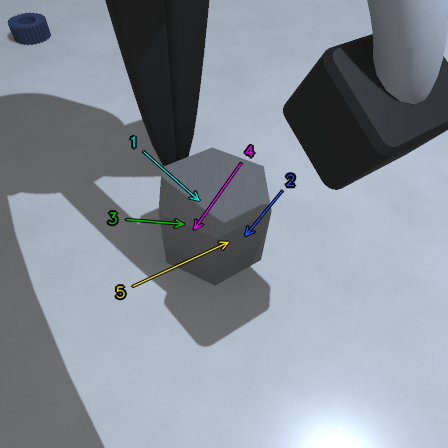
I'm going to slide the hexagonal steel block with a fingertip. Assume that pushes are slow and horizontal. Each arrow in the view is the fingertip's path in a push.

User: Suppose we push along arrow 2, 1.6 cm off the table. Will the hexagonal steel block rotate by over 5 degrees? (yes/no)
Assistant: yes
